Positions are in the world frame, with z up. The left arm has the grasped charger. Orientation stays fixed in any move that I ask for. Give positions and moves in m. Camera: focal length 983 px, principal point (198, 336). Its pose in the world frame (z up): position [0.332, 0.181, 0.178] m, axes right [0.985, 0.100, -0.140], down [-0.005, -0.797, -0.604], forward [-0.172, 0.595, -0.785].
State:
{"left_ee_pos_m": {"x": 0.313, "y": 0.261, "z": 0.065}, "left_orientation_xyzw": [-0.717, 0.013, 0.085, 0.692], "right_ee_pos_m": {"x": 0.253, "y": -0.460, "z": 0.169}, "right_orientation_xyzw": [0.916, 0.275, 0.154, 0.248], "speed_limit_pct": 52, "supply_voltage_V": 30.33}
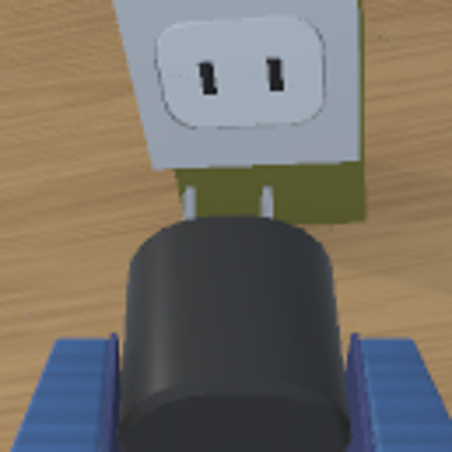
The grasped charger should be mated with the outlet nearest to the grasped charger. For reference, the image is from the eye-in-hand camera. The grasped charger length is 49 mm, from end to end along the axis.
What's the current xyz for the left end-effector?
{"x": 0.313, "y": 0.261, "z": 0.065}

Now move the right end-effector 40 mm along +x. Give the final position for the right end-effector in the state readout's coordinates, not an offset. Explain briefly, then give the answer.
Now at {"x": 0.253, "y": -0.460, "z": 0.169}
Move by {"x": 0.040, "y": 0.000, "z": 0.000}
x: 0.253 + 0.040 = 0.293
y: -0.460 + 0.000 = -0.460
z: 0.169 + 0.000 = 0.169
Answer: {"x": 0.293, "y": -0.460, "z": 0.169}
